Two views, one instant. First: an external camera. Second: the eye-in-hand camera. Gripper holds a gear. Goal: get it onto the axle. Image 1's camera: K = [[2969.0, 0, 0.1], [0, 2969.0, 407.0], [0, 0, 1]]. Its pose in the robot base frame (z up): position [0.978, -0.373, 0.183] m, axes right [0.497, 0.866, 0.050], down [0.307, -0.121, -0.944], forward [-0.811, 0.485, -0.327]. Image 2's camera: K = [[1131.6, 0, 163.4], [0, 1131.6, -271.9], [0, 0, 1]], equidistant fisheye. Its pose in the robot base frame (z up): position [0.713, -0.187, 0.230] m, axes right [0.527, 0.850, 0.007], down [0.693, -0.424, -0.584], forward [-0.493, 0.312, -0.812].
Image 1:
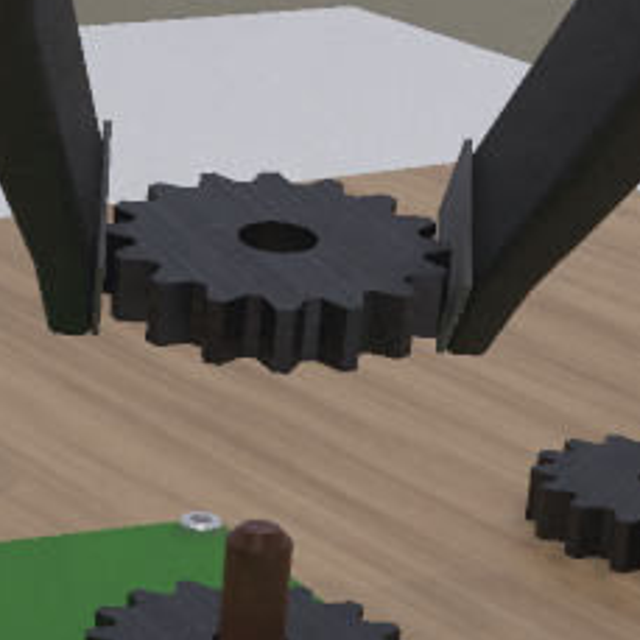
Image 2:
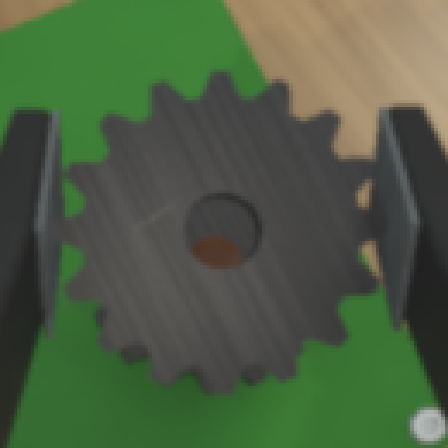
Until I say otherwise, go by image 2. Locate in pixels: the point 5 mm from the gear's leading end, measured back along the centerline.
[221, 232]
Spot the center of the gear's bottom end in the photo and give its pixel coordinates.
[219, 234]
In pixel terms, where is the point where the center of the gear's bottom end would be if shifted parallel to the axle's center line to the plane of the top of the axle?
[208, 266]
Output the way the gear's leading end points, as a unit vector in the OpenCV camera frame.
[0.00, 0.47, 0.88]
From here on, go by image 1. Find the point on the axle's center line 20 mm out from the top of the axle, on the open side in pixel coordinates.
[273, 377]
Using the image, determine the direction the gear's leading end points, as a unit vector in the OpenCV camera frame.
[-0.04, 0.89, 0.45]
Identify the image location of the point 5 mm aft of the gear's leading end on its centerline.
[275, 261]
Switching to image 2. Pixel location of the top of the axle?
[215, 260]
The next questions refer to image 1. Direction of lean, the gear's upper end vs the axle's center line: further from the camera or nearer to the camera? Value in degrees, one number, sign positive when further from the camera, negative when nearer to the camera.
-8
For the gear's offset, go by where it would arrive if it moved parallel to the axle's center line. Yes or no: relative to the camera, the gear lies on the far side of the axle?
No
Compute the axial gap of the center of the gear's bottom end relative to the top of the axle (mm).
30.5 mm
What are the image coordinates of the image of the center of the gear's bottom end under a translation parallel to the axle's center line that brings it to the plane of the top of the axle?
[252, 529]
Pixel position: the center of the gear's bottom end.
[272, 298]
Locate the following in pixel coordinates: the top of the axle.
[260, 526]
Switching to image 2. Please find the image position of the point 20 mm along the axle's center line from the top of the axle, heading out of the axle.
[222, 239]
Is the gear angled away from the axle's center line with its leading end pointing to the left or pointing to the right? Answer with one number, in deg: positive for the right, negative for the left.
0
